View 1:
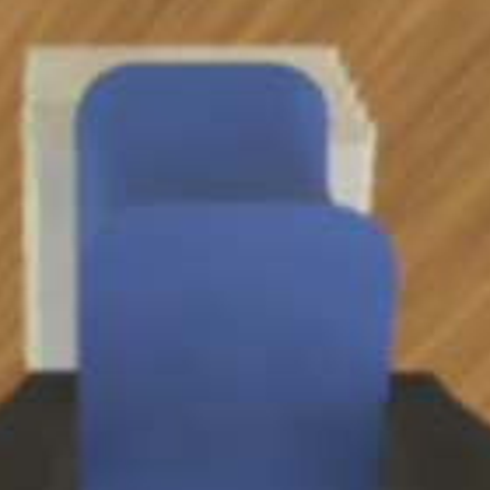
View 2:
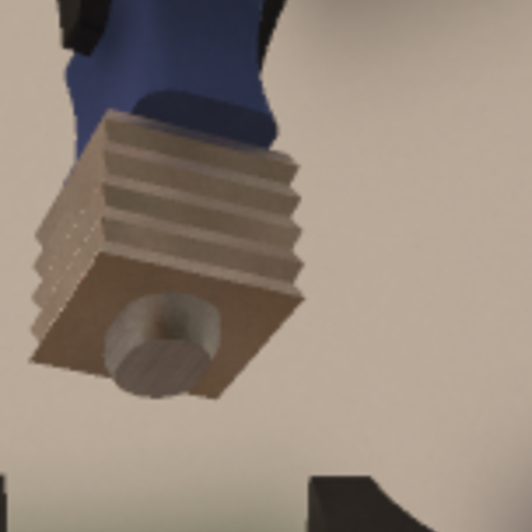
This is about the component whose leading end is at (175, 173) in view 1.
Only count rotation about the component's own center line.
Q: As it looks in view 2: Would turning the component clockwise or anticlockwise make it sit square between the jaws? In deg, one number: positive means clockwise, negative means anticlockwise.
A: 2
